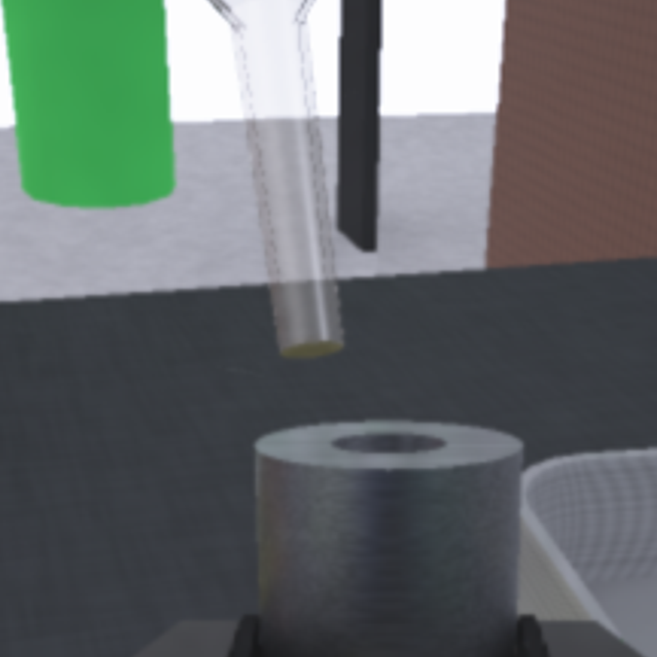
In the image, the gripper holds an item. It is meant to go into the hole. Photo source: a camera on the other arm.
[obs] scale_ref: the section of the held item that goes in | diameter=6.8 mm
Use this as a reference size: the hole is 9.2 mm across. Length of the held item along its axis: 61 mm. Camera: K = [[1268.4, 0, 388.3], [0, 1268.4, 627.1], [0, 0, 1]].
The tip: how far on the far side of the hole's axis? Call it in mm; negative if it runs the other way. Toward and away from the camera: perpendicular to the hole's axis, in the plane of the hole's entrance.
11

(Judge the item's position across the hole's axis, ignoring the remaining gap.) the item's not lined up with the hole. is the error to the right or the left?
to the left

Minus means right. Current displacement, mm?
6 mm

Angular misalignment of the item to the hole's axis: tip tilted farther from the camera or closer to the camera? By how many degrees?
Closer, 19°
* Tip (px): [311, 349]
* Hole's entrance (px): [388, 443]
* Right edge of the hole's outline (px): [446, 442]
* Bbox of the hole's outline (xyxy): [330, 433, 446, 453]
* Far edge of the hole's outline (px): [387, 433]
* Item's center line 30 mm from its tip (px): [266, 4]
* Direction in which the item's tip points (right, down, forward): [0.13, 0.99, -0.01]
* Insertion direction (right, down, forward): [0.00, 0.95, 0.31]
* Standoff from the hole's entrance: 6 mm
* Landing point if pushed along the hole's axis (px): [313, 421]
